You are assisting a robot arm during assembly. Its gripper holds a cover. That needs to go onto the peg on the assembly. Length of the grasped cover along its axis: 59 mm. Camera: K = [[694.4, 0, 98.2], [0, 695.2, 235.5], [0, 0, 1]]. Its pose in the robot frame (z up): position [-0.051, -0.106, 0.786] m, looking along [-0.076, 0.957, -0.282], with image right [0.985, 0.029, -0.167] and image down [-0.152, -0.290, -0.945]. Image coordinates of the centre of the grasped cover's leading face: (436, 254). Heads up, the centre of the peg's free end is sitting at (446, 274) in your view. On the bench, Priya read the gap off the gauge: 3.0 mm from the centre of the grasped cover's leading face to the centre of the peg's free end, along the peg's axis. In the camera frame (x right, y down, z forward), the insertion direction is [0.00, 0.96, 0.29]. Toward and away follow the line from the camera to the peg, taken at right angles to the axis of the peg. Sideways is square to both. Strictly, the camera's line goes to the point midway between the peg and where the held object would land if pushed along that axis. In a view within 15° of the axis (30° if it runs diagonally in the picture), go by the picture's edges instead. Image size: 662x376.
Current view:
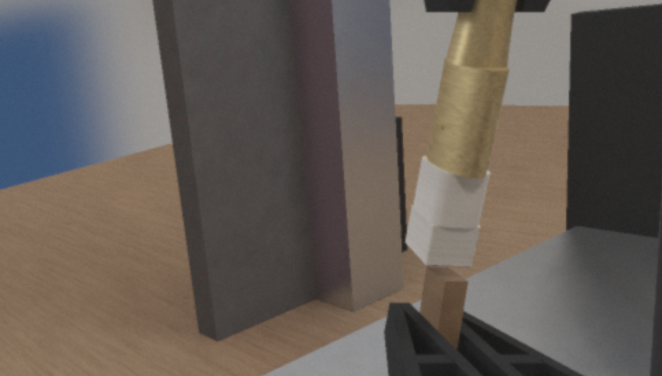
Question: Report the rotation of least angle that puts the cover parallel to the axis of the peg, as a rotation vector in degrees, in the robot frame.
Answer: [-4, -1, 1]

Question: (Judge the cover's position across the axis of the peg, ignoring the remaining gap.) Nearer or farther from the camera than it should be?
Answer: farther

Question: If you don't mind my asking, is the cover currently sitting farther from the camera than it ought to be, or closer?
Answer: farther
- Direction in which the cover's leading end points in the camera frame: [-0.01, 0.93, 0.36]
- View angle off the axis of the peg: 72 degrees
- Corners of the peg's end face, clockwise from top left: (426, 267), (448, 267), (468, 281), (445, 281)
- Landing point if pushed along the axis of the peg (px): (434, 269)
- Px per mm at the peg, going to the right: 5.8

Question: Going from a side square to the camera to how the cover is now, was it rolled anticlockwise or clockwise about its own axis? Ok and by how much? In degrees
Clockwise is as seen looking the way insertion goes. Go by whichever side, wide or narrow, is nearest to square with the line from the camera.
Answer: Anticlockwise, 23 degrees

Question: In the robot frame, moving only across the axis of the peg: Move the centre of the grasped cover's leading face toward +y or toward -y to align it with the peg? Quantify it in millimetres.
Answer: -y, 2.7 mm
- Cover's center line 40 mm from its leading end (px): (479, 44)

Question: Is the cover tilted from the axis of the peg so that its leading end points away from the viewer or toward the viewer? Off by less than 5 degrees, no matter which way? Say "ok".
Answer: ok

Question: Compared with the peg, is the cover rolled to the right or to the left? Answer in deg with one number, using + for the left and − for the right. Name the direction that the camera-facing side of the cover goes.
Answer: 5

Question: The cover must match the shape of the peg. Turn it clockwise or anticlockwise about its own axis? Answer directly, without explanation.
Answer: Anticlockwise
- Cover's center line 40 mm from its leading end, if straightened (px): (468, 43)

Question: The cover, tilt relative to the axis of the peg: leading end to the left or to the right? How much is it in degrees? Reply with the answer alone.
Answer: Left, 2 degrees
